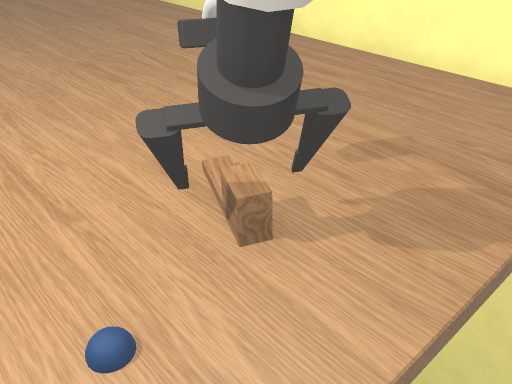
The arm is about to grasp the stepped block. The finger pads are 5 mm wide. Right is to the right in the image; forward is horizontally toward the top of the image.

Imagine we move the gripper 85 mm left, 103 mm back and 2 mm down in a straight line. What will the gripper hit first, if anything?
The stepped block
